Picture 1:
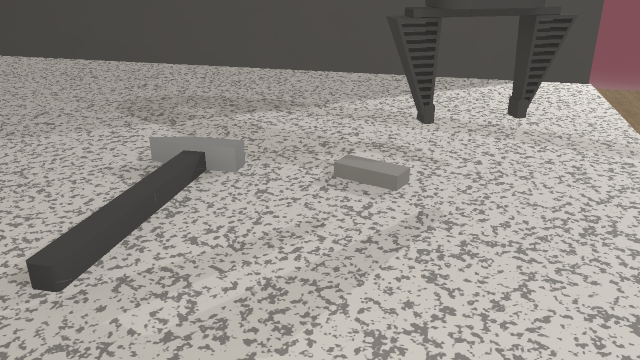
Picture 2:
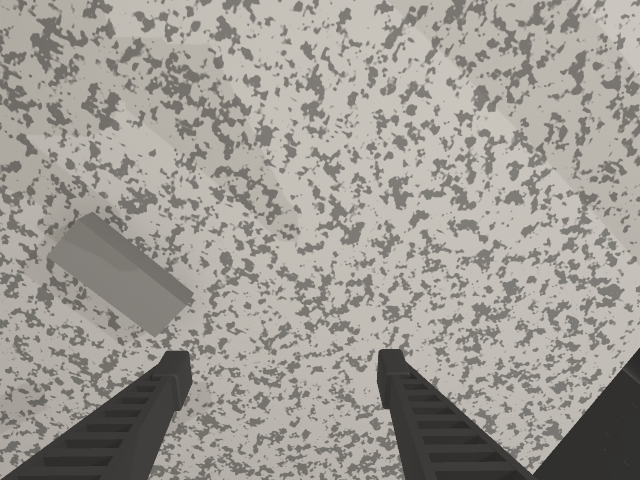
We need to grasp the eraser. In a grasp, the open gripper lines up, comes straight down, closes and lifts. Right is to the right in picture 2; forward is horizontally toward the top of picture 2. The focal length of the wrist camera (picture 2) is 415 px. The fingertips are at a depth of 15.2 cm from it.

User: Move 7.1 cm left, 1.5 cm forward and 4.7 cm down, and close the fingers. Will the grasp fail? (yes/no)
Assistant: no

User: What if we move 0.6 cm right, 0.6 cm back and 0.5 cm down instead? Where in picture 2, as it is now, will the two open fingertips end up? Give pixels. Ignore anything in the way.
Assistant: [211, 373] and [389, 371]

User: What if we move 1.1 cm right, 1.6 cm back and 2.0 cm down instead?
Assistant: [233, 369] and [394, 368]

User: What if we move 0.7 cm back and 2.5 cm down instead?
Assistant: [209, 345] and [367, 344]

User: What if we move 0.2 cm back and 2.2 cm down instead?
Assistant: [206, 338] and [369, 338]

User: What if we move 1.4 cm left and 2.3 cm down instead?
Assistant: [171, 334] and [335, 333]

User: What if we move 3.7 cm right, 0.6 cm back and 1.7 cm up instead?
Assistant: [290, 412] and [493, 410]

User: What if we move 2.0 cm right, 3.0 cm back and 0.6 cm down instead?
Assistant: [252, 421] and [420, 419]
